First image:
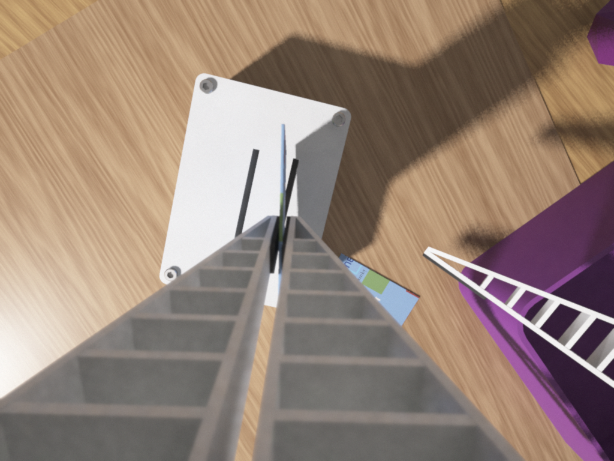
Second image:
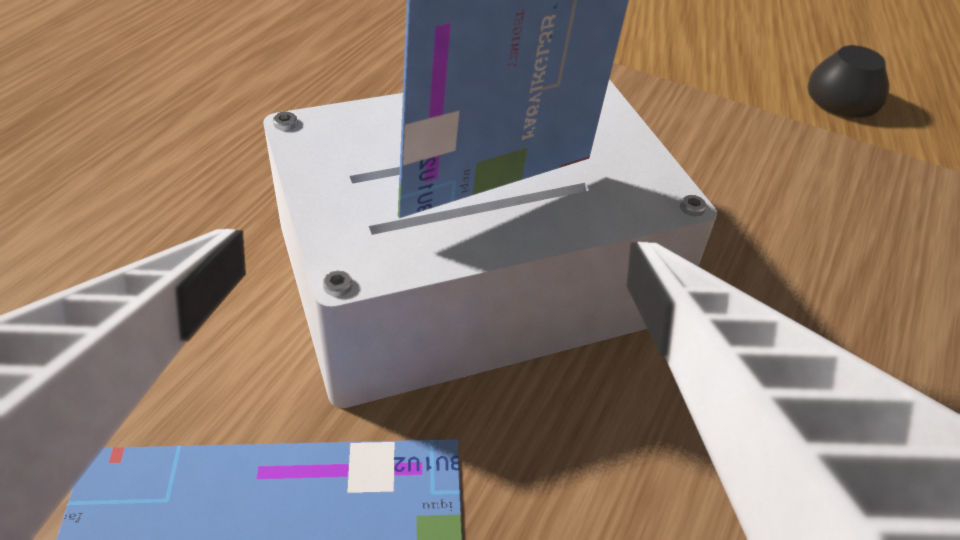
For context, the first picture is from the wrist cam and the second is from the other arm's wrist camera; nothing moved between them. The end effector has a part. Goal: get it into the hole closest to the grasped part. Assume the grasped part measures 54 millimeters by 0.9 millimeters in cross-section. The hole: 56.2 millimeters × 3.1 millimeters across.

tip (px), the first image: x=284, y=210
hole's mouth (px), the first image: x=283, y=217
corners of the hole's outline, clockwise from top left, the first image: x=293, y=157, x=299, y=159, x=273, y=273, x=267, y=272
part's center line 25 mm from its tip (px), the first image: x=283, y=214
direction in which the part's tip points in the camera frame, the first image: [-0.04, -0.11, 0.99]
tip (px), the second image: x=499, y=186
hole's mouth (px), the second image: x=483, y=207
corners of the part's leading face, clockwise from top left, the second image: x=403, y=215, x=582, y=158, x=584, y=160, x=404, y=217
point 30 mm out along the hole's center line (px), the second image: x=491, y=103
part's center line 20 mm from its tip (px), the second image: x=510, y=116
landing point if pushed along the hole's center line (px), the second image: x=497, y=204
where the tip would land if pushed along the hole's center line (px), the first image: x=284, y=209
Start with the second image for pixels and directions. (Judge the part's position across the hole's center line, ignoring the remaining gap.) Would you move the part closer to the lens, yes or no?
Yes
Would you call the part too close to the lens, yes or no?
No
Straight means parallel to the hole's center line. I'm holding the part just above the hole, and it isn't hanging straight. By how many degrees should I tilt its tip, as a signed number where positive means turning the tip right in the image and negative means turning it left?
3°
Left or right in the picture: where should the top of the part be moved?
Left
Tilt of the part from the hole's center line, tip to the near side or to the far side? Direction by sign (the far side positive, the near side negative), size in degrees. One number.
-1
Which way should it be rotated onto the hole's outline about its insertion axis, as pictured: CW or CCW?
CW
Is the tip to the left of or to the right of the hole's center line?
right
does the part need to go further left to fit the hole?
yes
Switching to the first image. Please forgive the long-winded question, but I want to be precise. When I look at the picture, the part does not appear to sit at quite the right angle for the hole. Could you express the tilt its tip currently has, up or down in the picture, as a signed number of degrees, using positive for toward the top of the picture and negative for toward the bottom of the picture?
-3°
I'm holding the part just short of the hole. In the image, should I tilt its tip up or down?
Up
